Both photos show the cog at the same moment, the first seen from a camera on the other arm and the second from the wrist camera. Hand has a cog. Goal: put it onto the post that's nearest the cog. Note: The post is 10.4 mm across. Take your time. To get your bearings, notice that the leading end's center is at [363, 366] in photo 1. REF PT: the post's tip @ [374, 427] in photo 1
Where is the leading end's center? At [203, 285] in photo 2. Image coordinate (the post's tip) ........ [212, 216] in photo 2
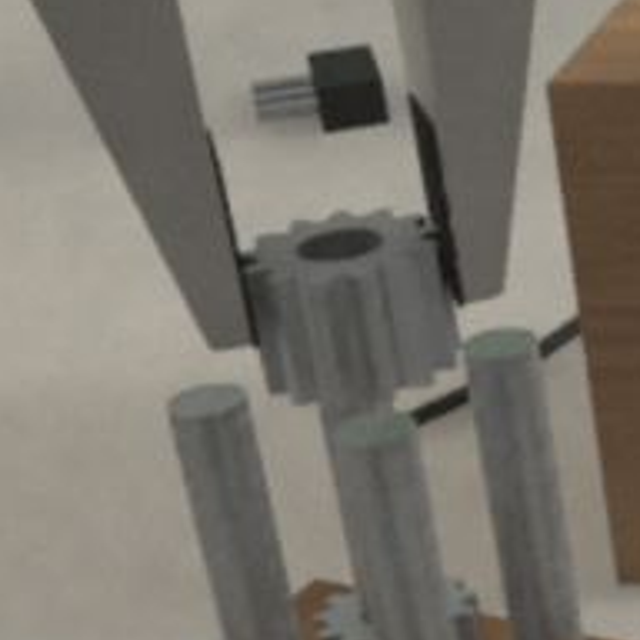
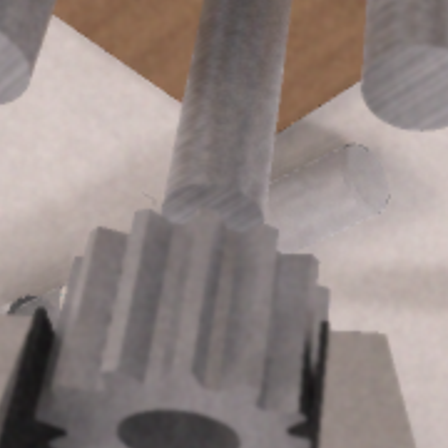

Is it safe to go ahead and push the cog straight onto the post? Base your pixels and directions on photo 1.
Yes. It's lined up and straight, so slide it straight on.

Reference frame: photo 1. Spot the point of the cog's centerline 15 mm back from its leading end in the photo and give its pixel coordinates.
[341, 253]

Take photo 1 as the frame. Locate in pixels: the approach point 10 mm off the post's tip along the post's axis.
[360, 355]

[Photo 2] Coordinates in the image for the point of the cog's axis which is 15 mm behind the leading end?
[180, 426]

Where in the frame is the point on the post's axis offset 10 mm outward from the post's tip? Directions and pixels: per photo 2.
[199, 298]

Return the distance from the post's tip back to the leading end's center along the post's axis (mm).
8.5 mm

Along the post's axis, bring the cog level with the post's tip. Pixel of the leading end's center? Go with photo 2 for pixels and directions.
[214, 216]

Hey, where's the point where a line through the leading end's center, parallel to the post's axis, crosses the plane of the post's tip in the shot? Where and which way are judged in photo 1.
[375, 427]
